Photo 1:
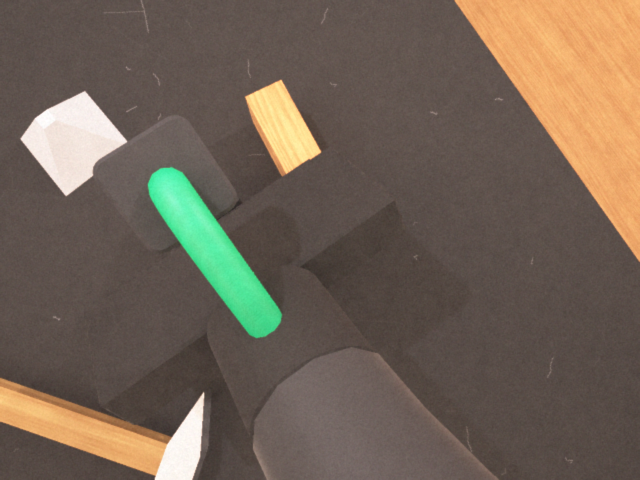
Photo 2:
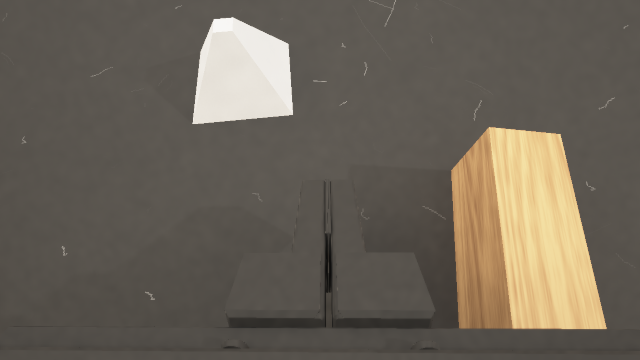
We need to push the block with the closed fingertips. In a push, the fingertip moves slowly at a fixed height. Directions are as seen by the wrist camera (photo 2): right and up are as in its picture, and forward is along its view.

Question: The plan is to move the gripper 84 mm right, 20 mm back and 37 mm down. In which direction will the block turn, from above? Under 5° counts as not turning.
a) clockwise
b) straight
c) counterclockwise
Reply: c
